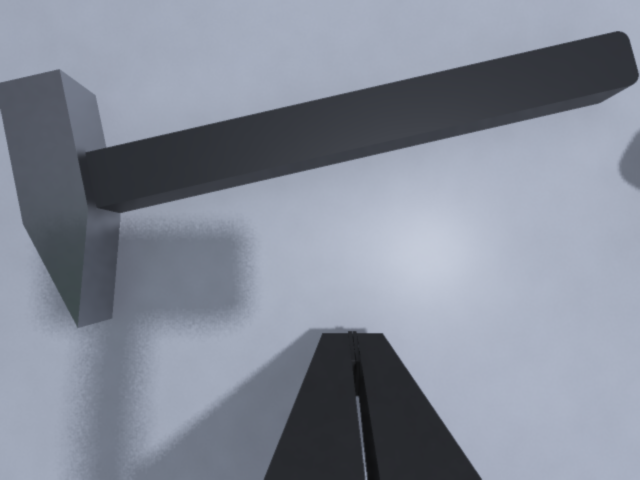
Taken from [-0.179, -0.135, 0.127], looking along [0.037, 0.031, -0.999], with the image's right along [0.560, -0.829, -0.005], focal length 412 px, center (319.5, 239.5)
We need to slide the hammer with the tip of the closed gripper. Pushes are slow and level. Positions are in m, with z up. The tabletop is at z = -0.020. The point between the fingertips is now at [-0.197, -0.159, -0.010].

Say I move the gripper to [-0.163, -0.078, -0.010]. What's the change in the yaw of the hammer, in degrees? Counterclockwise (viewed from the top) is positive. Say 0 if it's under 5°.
29

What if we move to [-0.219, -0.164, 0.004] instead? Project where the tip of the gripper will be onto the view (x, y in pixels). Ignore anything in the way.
[326, 428]

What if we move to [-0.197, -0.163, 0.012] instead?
[368, 371]

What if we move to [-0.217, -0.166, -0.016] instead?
[335, 403]
